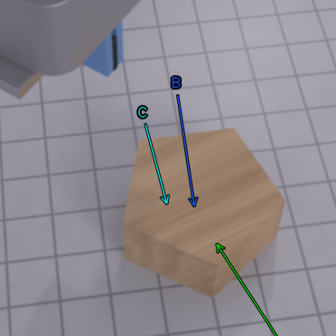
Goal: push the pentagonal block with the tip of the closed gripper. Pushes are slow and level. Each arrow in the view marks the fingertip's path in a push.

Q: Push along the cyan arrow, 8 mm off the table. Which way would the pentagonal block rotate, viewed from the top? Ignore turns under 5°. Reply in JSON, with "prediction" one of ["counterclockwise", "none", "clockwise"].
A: {"prediction": "counterclockwise"}
